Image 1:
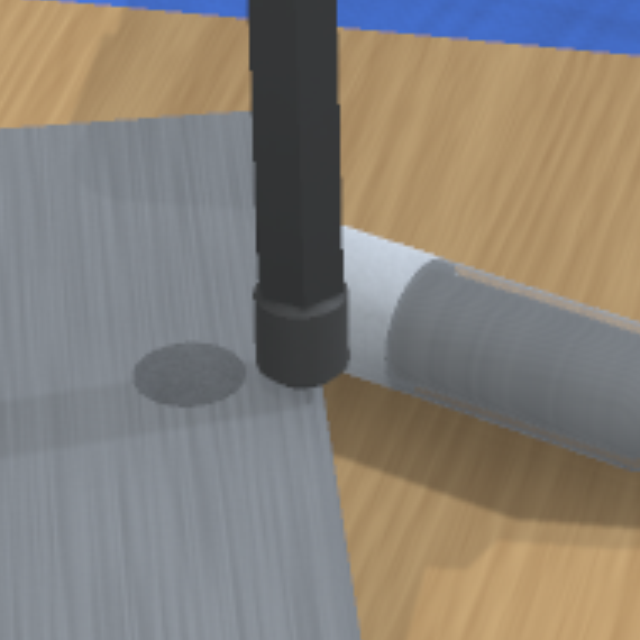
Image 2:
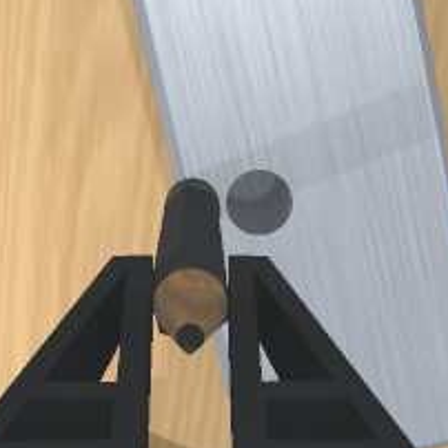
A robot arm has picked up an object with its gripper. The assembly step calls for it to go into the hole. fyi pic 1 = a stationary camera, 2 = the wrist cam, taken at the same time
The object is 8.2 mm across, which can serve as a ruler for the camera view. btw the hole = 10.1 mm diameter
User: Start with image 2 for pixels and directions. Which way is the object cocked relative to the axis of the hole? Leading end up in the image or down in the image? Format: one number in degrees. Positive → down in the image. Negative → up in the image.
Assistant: 0
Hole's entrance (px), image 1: [189, 374]
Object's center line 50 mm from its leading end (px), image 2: [191, 263]
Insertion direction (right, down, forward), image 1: [0.07, 0.80, 0.60]
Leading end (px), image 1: [303, 368]

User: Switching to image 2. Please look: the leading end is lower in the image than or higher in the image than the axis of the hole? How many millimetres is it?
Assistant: 0.0 mm
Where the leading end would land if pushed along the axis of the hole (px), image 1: [303, 380]
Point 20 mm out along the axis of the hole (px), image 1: [179, 181]

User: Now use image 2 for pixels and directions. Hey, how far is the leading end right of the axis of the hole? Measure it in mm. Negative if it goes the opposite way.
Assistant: -10.1

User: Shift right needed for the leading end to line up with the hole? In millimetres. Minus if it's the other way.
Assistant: +10.1
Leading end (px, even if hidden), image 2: [192, 204]
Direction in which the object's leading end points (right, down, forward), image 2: [-0.04, -0.23, 0.97]
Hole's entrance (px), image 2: [259, 202]
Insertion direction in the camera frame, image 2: [-0.04, -0.23, 0.97]
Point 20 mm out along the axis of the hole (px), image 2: [266, 221]
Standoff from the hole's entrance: 1.3 mm
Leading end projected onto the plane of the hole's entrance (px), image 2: [192, 203]
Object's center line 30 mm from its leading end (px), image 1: [294, 72]
